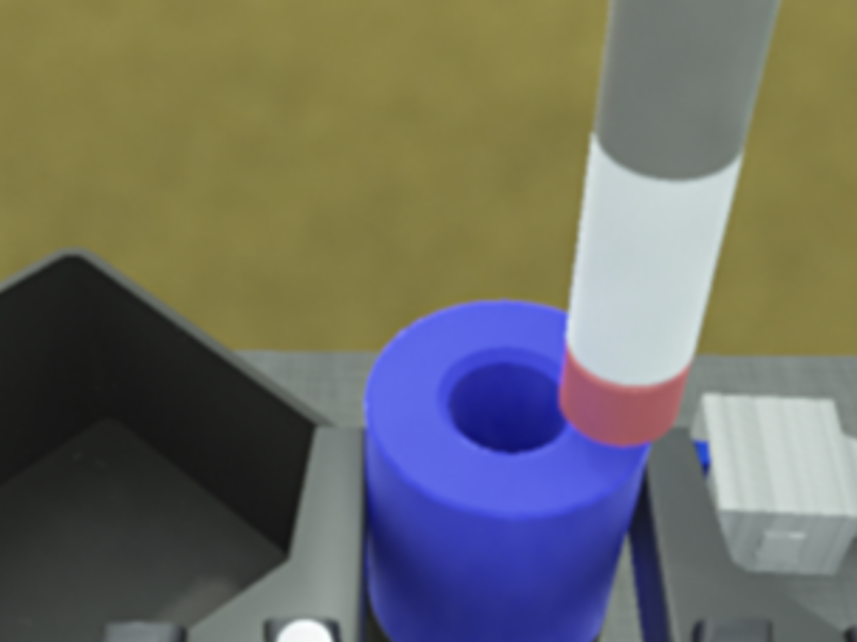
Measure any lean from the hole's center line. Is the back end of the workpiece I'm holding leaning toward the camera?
Yes.

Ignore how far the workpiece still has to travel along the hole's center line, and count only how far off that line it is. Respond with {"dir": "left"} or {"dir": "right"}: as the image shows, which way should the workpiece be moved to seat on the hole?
{"dir": "left"}

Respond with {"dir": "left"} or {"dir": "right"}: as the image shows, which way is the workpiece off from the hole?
{"dir": "right"}

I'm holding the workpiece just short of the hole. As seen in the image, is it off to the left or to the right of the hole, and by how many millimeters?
To the right, 10.4 mm
